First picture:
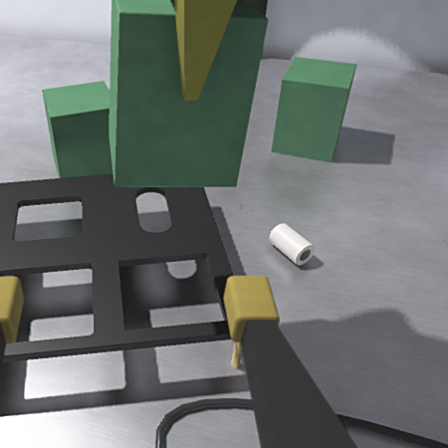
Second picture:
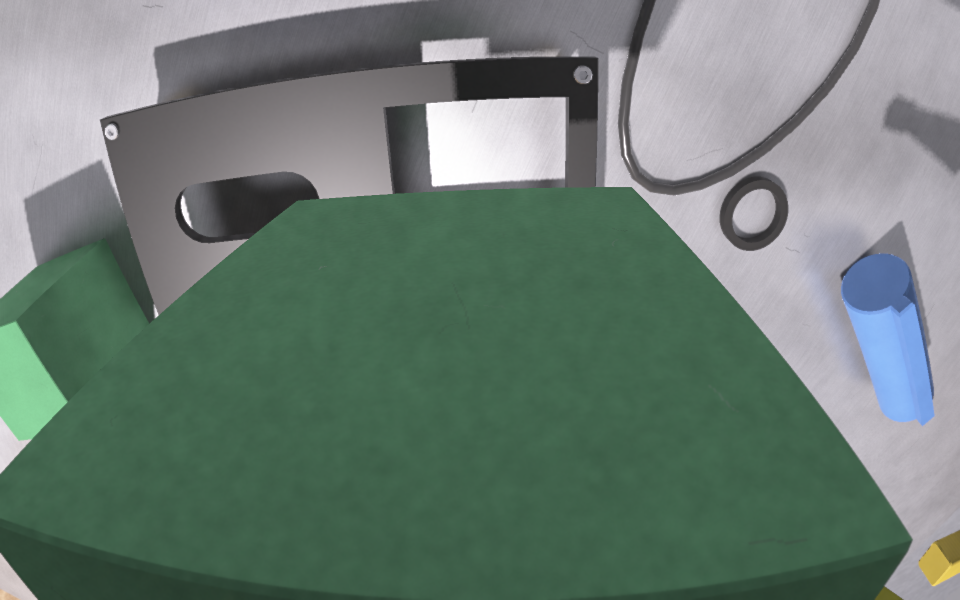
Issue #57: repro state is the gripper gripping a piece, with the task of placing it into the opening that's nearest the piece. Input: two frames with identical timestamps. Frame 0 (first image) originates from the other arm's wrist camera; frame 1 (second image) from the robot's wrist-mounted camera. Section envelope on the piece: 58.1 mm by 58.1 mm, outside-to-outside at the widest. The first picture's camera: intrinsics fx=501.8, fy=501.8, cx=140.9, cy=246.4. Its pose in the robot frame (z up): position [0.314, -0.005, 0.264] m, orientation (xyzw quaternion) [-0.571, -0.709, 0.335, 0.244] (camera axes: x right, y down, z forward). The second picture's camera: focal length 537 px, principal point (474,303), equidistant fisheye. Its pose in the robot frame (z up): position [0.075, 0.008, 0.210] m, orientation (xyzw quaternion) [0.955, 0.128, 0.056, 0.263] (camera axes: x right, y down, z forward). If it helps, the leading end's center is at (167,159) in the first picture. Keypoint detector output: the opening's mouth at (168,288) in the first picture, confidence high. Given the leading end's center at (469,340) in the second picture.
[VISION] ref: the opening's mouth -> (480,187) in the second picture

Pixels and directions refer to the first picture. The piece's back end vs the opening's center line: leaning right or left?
Right
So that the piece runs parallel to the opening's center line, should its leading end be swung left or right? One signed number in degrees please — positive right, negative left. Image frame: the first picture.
5
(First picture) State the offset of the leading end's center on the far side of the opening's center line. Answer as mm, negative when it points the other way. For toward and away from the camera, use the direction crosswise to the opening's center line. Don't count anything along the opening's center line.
6.5
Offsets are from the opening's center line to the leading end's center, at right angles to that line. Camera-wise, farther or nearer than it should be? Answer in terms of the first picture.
Farther
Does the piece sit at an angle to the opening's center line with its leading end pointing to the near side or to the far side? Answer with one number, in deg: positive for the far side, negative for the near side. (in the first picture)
-5
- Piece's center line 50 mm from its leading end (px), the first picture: (177,60)
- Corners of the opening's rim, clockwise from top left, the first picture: (118,260), (206,252), (226,320), (124,330)
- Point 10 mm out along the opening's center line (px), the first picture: (168,277)
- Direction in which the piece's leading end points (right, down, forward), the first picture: [-0.06, 0.81, 0.59]
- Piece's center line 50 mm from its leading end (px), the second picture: (447,556)
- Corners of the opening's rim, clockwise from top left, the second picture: (383,107), (568,97), (566,261), (402,271)
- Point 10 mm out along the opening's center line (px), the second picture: (482,197)
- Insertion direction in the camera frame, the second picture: [-0.04, -0.52, 0.85]
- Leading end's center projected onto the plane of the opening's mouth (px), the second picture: (461,187)
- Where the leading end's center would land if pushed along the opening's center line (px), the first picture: (167,281)
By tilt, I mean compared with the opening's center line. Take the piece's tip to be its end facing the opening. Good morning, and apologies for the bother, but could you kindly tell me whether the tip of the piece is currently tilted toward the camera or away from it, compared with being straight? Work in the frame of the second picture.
Away
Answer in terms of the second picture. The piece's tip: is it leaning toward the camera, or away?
away
